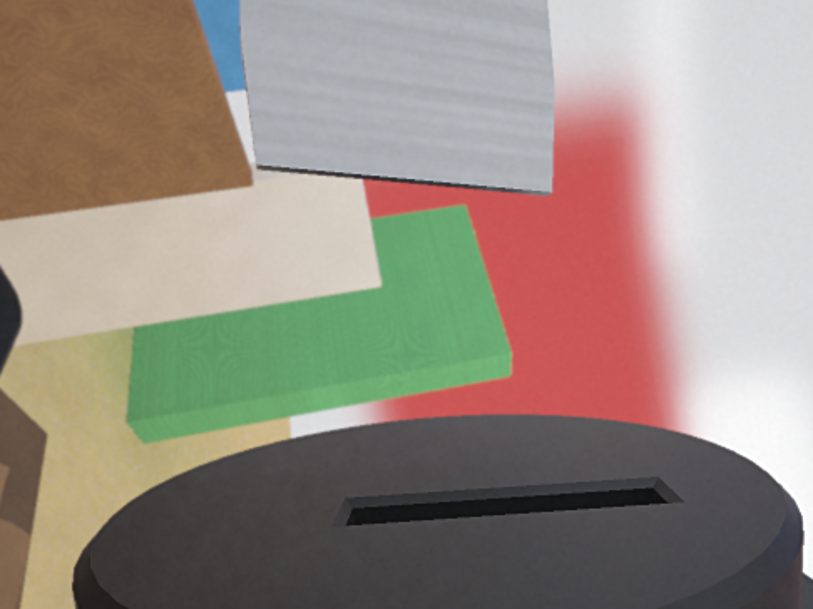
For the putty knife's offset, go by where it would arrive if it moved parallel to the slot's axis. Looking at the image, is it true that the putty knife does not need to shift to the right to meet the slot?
No

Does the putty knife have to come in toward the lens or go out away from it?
out

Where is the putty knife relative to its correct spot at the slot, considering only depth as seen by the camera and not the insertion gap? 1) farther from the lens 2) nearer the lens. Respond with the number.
2

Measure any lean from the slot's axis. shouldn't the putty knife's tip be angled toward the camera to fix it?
no

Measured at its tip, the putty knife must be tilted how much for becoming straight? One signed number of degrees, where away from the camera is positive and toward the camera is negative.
+17°
